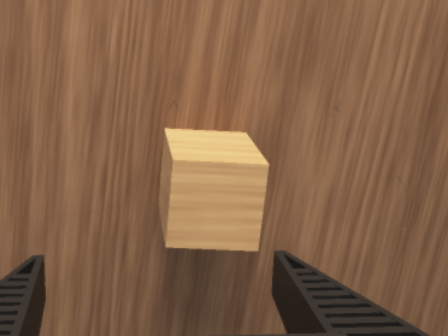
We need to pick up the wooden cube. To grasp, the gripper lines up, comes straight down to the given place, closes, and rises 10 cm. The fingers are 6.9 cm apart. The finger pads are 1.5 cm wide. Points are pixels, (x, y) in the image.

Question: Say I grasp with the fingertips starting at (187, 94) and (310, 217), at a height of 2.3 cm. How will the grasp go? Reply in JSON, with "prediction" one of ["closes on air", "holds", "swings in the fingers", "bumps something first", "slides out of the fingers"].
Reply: {"prediction": "slides out of the fingers"}
